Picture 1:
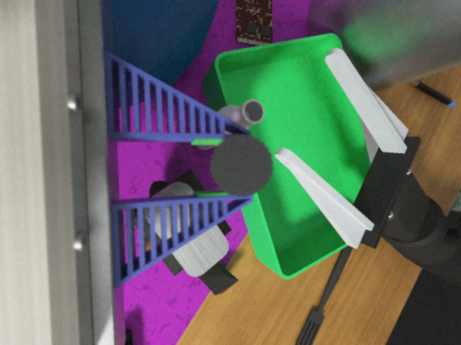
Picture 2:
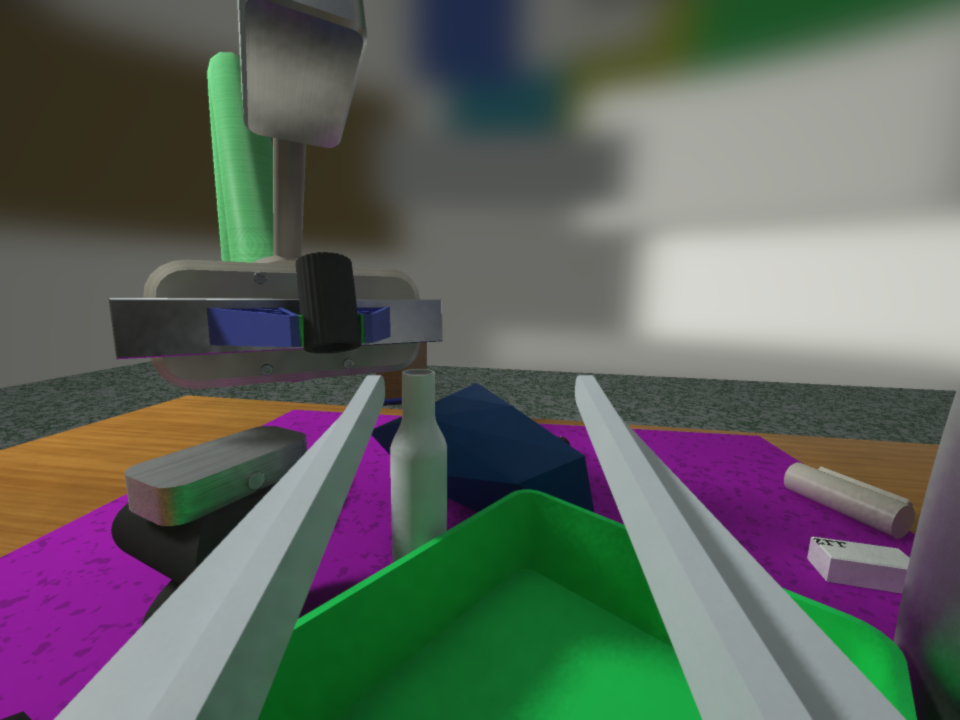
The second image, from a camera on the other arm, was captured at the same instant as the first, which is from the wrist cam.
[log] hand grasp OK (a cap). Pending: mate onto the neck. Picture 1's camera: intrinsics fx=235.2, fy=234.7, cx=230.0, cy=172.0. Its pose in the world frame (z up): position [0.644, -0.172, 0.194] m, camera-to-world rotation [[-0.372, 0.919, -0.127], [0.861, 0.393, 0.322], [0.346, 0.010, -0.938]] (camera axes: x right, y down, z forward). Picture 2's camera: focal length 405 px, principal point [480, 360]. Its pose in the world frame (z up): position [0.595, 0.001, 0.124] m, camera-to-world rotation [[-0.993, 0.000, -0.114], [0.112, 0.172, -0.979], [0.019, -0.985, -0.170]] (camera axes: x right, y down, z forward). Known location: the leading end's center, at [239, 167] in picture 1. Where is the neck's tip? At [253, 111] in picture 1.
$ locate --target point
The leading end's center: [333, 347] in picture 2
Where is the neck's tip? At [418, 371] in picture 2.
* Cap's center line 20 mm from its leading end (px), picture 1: [240, 166]
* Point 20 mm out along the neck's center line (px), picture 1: [276, 99]
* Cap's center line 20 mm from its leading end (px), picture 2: [327, 291]
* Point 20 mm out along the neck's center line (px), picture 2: [418, 314]
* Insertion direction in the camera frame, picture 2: [-0.02, 0.99, 0.17]
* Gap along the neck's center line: 0.85 cm
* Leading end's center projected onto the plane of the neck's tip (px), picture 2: [334, 372]
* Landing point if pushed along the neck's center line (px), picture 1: [231, 167]
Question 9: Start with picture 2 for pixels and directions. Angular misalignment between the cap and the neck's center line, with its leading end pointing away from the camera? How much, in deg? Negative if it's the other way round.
-20
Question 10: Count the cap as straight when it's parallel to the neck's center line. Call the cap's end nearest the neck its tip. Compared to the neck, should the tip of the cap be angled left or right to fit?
Left.
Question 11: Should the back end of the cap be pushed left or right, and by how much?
Right, 5°
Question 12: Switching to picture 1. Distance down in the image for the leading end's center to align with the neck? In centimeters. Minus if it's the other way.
-2.13
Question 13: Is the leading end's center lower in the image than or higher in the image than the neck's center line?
Lower
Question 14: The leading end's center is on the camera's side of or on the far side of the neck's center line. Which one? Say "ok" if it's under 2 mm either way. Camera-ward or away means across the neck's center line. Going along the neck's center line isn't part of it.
Camera's side
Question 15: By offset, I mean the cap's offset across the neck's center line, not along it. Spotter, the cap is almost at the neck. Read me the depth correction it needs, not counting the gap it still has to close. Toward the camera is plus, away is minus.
-18.6 mm
